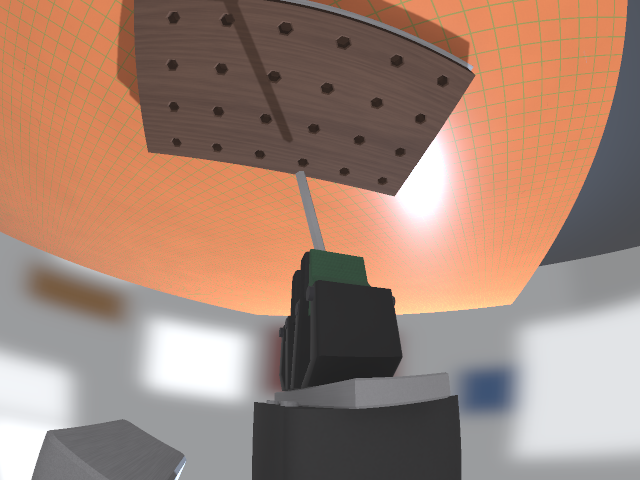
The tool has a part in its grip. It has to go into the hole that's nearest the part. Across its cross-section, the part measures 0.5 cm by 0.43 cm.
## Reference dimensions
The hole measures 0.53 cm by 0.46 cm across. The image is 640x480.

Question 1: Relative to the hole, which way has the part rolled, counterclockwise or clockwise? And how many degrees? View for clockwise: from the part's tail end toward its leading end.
Hard to tell from this view: probably between 29.0° clockwise and 2.0° counterclockwise. A closer look or another angle would help.
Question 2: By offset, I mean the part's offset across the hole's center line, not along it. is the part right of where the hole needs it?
no
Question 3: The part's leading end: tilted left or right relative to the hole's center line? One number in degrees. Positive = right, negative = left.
-15.8
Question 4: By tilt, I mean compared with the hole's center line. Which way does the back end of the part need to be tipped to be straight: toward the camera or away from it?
The back end needs to be tipped toward the camera.
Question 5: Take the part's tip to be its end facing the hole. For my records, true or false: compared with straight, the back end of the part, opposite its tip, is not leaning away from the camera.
False
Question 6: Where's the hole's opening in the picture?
(302, 162)
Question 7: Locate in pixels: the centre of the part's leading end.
(300, 173)
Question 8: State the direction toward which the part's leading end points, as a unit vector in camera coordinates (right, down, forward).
[-0.24, -0.92, 0.31]
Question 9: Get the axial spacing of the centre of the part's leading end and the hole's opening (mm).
7.9
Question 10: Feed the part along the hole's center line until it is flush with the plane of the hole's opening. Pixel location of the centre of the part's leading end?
(300, 162)
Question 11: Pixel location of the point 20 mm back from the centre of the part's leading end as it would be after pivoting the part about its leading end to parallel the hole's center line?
(297, 204)
